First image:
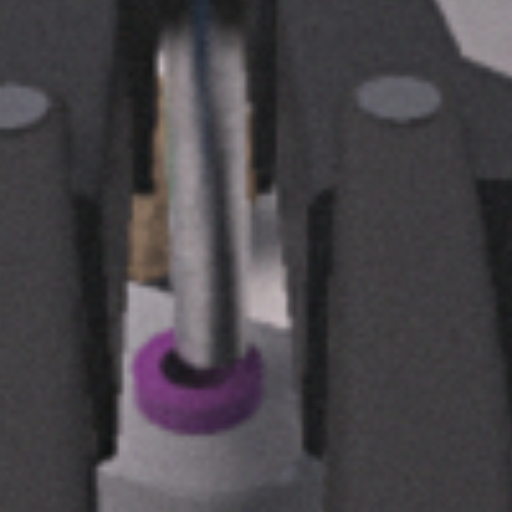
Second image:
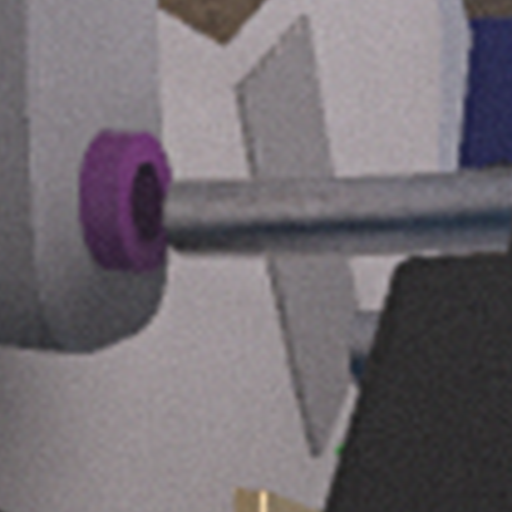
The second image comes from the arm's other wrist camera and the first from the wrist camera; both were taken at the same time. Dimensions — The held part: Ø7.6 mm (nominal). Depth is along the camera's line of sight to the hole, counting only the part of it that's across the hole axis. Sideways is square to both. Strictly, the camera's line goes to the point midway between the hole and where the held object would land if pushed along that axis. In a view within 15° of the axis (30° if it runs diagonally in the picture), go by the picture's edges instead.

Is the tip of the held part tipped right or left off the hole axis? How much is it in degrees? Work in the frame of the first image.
right, 1°
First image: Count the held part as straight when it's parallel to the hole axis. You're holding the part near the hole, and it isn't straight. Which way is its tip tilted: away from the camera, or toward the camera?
toward
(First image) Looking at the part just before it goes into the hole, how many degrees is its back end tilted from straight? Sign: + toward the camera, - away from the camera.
-2°
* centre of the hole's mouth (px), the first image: (197, 365)
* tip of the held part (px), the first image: (212, 344)
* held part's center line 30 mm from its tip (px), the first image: (204, 90)
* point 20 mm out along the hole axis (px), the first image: (193, 211)
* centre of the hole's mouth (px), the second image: (147, 202)
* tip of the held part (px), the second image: (179, 218)
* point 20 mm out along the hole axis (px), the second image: (356, 208)
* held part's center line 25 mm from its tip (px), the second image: (447, 212)
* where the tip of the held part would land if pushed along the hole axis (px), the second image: (151, 216)
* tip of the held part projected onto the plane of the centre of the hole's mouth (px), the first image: (212, 364)
